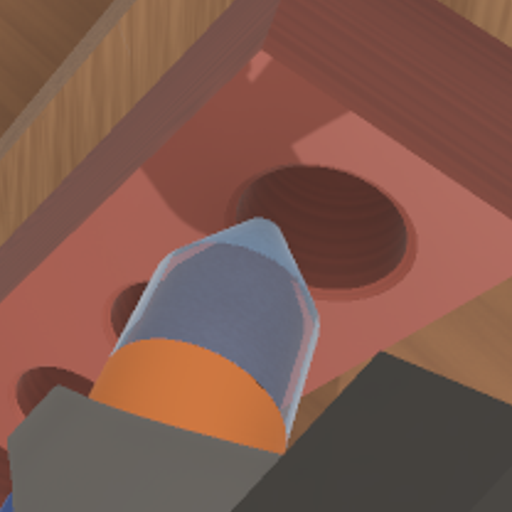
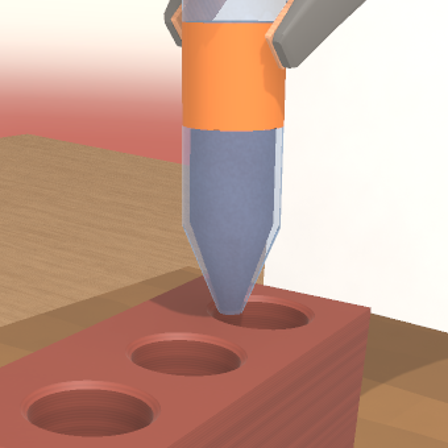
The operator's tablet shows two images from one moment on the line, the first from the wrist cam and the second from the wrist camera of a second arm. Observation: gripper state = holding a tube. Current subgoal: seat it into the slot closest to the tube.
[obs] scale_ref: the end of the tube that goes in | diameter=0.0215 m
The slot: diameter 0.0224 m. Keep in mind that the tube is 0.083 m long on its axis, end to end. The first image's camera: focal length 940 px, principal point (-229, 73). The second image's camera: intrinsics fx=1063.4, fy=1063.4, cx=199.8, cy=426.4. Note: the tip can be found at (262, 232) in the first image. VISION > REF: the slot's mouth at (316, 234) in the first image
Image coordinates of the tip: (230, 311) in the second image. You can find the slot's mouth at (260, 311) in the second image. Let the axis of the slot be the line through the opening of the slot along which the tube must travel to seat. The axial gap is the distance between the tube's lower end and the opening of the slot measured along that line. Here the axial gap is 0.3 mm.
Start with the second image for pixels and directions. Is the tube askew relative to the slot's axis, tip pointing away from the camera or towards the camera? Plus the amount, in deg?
towards, 2.1 degrees
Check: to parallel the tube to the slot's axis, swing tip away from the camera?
yes
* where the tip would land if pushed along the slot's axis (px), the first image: (262, 231)
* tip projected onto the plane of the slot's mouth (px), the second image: (230, 312)
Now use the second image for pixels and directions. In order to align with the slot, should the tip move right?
yes
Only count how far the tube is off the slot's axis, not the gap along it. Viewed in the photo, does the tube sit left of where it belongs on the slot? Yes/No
Yes
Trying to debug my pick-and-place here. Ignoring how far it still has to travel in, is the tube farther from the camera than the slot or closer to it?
Closer
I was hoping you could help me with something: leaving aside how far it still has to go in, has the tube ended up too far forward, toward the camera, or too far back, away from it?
forward
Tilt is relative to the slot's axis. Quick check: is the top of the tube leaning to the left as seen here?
Yes.
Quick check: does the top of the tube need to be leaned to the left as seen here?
No.
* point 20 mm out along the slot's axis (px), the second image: (267, 225)
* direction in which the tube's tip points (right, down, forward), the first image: [0.58, -0.42, 0.69]
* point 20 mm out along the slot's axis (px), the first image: (296, 321)
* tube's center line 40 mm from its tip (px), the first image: (190, 406)
